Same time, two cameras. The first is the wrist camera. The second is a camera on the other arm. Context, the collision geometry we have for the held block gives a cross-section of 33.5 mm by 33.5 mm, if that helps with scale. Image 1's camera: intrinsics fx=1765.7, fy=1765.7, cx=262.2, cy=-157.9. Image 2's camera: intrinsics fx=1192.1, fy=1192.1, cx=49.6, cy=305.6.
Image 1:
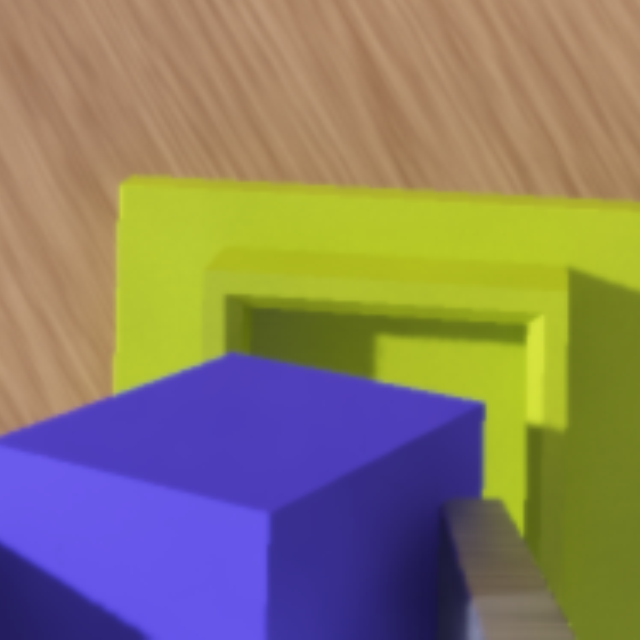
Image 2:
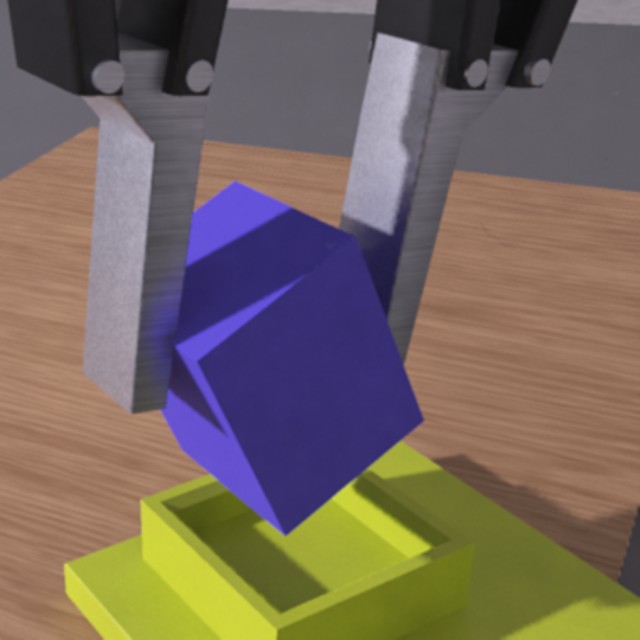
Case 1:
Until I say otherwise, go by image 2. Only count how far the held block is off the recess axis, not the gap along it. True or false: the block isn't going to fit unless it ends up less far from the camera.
False
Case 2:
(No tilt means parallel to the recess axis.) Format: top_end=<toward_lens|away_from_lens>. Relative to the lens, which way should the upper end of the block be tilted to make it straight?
top_end=away_from_lens
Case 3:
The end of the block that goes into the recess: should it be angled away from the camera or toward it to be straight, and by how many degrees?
Toward the camera, 15°
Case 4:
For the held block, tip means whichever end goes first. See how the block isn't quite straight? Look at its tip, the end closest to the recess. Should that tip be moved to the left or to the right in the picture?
Left
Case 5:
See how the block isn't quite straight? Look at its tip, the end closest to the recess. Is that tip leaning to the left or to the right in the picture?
Right
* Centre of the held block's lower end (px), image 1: (349, 523)
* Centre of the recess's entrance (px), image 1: (378, 464)
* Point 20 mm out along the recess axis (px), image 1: (362, 520)
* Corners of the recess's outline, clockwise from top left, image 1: (239, 310), (527, 328), (521, 623), (232, 597)
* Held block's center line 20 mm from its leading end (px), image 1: (254, 577)
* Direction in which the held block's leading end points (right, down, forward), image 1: [0.54, 0.04, 0.84]
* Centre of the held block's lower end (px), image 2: (297, 436)
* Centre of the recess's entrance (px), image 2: (300, 520)
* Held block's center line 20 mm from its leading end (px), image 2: (263, 363)
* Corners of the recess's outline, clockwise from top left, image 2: (173, 503), (315, 450), (436, 538), (282, 604)
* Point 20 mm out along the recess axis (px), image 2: (303, 434)
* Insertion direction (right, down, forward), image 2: [0.07, 0.90, 0.44]
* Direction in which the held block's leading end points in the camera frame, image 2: [0.42, 0.72, 0.55]
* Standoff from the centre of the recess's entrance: 20 mm
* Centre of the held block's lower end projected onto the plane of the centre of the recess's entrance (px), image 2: (295, 523)
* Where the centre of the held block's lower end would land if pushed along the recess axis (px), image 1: (367, 466)
